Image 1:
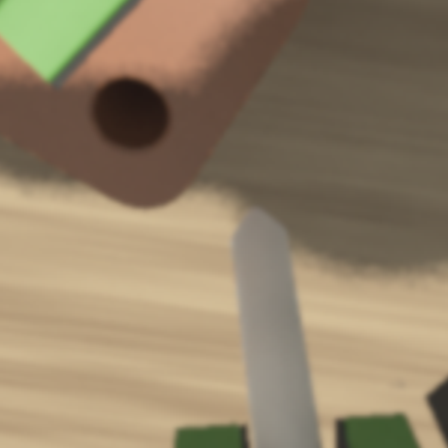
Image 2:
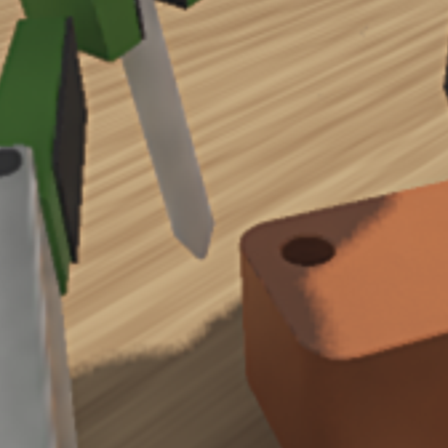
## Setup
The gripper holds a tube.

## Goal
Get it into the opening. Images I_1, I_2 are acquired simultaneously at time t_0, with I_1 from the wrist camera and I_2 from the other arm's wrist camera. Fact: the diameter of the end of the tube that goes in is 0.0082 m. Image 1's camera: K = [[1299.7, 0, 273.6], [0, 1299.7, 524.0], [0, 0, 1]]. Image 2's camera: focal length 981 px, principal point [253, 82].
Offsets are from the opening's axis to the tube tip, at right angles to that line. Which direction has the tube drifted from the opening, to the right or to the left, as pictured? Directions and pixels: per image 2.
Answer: It has drifted to the left.

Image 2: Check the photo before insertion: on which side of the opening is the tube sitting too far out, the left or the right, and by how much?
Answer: The left, 21 mm

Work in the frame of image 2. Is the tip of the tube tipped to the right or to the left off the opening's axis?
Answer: right

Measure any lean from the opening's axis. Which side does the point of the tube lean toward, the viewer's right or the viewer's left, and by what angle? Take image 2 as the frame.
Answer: The viewer's right, 9°

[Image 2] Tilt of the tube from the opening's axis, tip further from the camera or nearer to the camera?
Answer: further

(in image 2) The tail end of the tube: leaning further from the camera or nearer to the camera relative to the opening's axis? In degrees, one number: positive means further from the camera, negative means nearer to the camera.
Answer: -6

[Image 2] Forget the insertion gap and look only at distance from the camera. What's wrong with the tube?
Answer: Too close to the camera.

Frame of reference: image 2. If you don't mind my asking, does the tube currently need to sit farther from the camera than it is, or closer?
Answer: farther
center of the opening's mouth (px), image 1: [130, 115]
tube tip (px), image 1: [255, 213]
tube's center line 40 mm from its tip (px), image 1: [280, 393]
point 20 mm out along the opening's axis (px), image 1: [104, 185]
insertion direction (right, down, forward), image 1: [0.09, -0.69, 0.72]
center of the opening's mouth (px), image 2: [308, 249]
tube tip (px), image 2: [201, 256]
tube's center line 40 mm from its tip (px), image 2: [152, 84]
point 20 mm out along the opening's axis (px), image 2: [306, 163]
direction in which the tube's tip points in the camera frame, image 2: [0.19, 0.85, 0.49]
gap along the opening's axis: 3 mm
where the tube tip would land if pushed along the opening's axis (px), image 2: [203, 270]
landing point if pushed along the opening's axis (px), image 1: [257, 201]

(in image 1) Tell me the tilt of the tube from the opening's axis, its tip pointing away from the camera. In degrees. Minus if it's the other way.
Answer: 0
